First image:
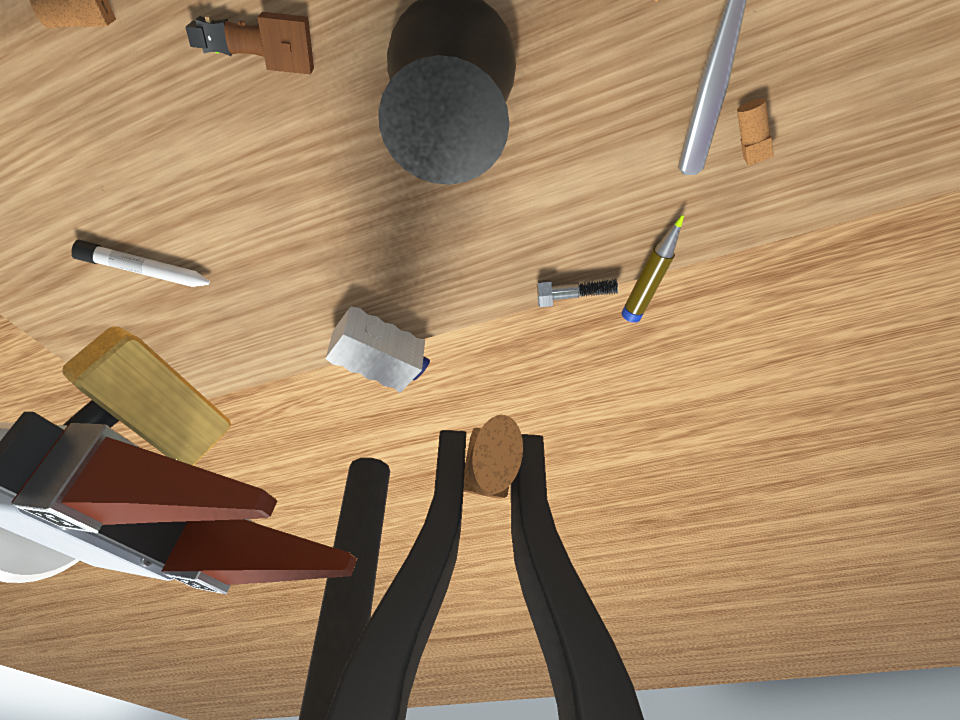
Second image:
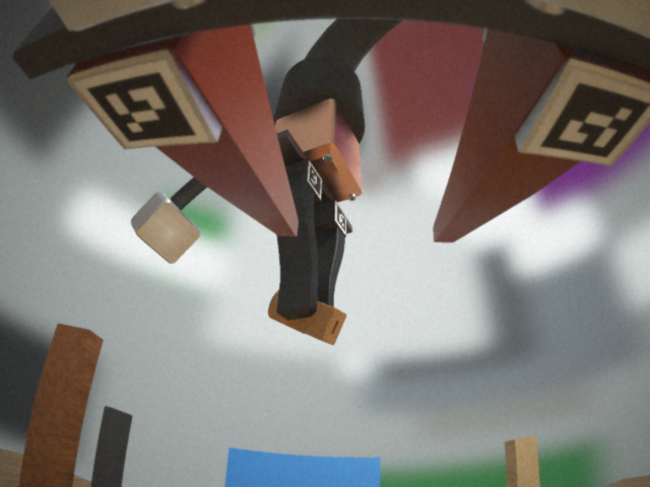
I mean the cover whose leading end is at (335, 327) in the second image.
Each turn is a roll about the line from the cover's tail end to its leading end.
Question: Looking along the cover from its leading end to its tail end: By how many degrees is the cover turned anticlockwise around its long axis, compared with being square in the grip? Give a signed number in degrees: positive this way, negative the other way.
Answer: 8
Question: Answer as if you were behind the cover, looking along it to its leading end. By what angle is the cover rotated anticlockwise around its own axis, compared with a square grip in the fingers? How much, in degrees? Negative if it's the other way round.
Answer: -8
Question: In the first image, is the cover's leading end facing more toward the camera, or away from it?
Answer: away
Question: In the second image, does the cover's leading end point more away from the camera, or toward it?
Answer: toward
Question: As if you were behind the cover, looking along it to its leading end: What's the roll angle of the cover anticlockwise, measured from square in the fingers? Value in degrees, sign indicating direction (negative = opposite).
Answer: -8
